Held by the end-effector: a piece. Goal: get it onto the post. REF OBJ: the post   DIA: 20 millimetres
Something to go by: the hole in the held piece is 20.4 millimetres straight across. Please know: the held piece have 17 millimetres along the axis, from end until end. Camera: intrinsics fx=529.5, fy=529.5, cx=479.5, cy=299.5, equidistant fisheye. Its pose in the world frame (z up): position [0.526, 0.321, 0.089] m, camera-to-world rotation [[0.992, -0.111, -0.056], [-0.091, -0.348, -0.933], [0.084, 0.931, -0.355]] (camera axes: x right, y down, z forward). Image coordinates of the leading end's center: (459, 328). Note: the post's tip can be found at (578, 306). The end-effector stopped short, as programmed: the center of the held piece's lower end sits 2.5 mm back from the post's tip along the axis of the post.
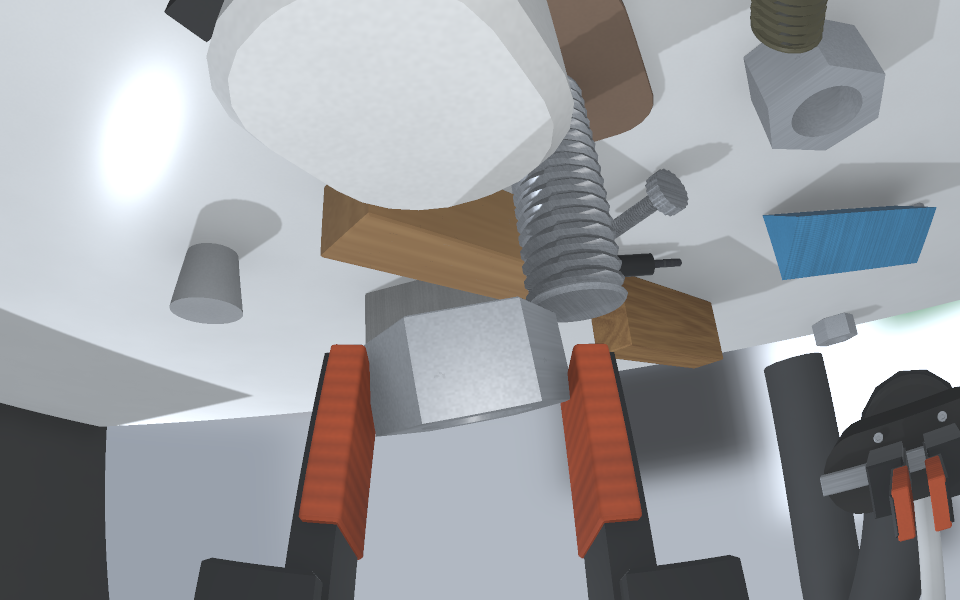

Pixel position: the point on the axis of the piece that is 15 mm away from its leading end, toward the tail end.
(474, 408)
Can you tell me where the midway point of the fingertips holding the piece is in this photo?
(469, 376)
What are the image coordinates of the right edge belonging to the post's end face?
(624, 301)
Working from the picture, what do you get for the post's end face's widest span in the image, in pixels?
94 px
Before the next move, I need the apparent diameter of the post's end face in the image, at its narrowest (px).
30 px
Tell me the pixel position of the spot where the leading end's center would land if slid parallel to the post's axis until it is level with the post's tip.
(458, 315)
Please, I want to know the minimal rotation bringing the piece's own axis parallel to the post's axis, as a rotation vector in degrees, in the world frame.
[-6, -6, 0]
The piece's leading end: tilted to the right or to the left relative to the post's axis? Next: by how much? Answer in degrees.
left, 5.7°
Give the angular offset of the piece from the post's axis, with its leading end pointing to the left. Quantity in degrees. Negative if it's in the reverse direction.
5.7
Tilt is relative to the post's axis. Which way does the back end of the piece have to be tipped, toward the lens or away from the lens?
Toward the lens
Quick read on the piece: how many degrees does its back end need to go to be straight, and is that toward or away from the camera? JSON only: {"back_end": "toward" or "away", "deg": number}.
{"back_end": "toward", "deg": 5.9}
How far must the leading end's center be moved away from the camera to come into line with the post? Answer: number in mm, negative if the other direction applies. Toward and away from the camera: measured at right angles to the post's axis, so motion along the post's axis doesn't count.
2.9
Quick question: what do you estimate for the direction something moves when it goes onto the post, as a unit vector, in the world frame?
[0.00, 0.00, -1.00]
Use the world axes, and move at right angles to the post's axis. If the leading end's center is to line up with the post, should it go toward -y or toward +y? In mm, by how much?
-y, 2.5 mm
